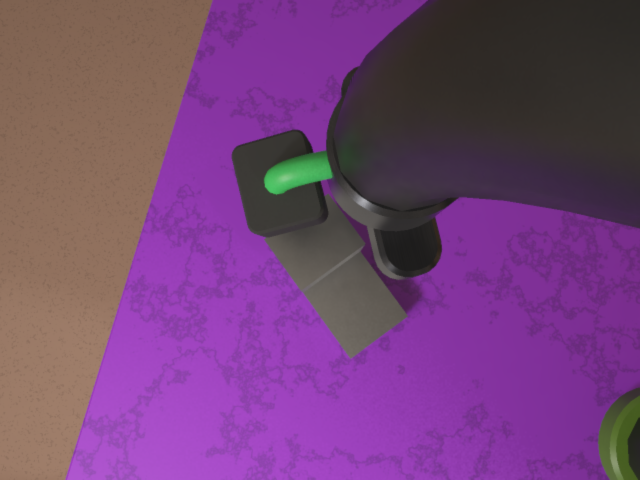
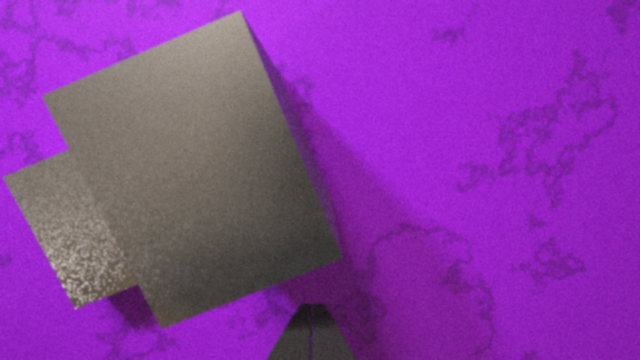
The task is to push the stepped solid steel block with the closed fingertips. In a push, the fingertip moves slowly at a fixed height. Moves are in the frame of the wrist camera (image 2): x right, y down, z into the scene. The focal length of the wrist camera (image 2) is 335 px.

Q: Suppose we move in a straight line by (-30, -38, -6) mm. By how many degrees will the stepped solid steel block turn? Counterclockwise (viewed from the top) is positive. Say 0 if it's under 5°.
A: 0

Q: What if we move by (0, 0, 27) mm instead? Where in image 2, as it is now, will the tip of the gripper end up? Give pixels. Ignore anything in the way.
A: (313, 295)

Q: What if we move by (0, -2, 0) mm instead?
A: (312, 318)

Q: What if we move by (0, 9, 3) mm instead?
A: (312, 348)
